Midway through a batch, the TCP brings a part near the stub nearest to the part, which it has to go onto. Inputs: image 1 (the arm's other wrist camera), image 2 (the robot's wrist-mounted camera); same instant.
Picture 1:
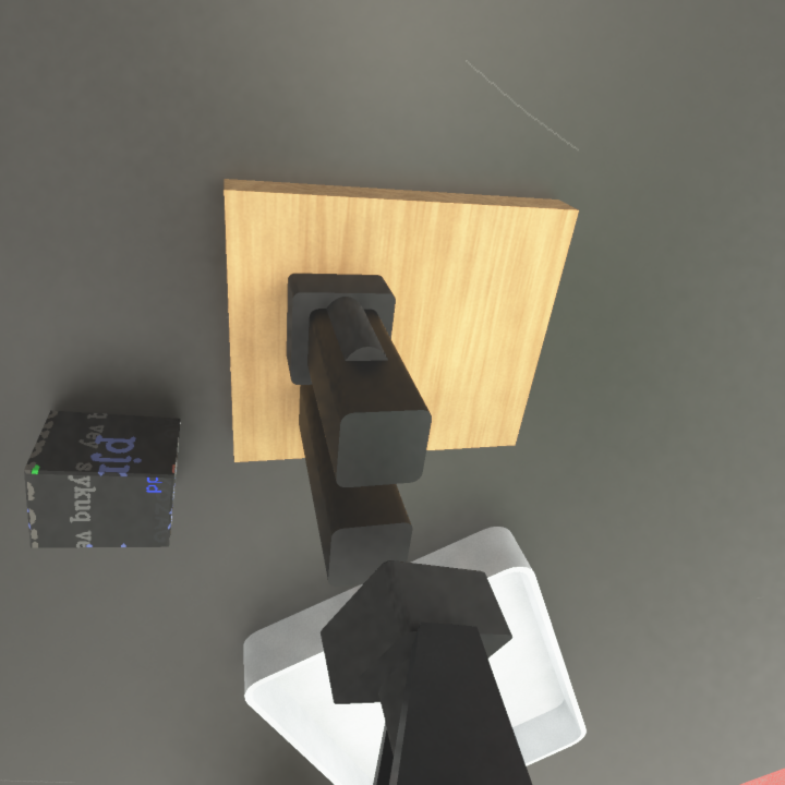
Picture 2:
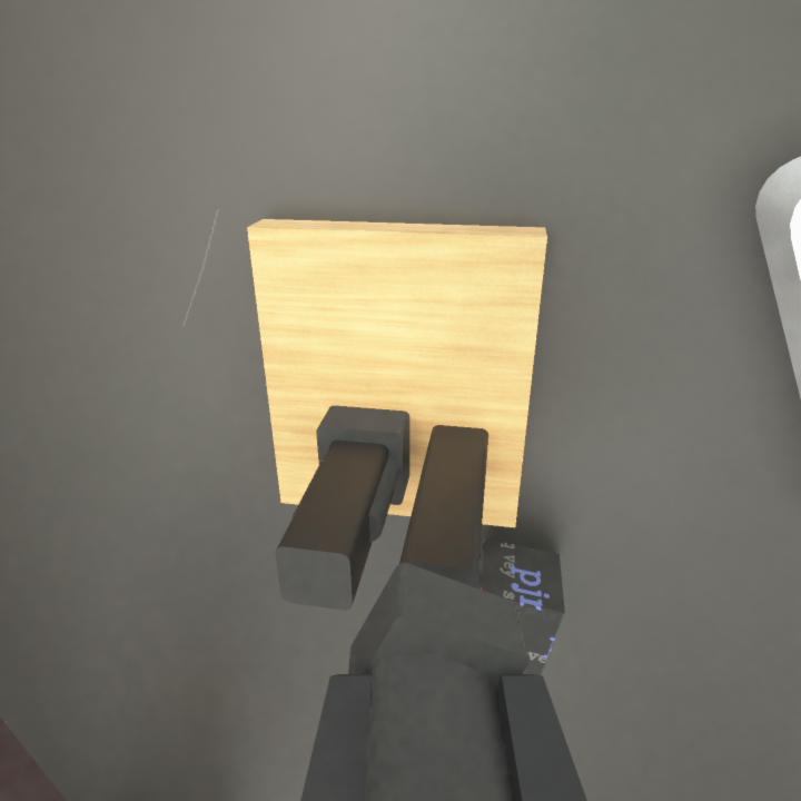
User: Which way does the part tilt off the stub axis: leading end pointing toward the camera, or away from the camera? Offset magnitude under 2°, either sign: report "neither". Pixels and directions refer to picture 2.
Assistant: Away
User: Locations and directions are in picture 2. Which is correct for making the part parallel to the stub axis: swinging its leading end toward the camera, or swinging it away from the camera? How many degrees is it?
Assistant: 4° toward
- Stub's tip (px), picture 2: (436, 594)
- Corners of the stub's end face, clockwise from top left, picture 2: (398, 560), (478, 569), (474, 627), (398, 617)
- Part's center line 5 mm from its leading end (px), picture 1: (411, 627)
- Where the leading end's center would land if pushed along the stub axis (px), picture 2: (438, 580)
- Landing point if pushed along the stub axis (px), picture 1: (388, 554)
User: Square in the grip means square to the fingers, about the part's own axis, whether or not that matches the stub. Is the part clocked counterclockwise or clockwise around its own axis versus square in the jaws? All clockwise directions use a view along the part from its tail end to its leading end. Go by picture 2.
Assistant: Clockwise
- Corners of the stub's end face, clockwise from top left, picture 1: (332, 529), (414, 521), (404, 578), (327, 587)
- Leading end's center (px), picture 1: (403, 602)
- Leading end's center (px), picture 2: (431, 626)
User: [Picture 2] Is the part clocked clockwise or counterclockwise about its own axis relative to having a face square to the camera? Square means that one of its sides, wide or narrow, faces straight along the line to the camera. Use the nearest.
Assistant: Clockwise
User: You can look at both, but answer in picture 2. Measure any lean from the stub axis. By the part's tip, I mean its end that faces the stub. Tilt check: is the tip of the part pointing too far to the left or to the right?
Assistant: left
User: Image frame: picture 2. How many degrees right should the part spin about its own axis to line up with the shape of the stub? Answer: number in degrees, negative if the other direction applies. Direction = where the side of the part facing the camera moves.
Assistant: -24
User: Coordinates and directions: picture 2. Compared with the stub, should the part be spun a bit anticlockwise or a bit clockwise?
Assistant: anticlockwise
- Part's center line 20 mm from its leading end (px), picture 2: (437, 723)
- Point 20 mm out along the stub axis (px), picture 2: (424, 677)
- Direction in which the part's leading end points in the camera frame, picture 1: [-0.27, -0.66, 0.70]
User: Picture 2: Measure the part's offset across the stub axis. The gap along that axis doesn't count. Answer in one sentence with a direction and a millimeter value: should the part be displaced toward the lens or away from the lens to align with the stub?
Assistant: It should be displaced 3.9 mm away from the lens.
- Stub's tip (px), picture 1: (370, 555)
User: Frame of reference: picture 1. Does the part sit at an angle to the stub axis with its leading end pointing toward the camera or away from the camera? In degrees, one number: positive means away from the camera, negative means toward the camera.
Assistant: -10
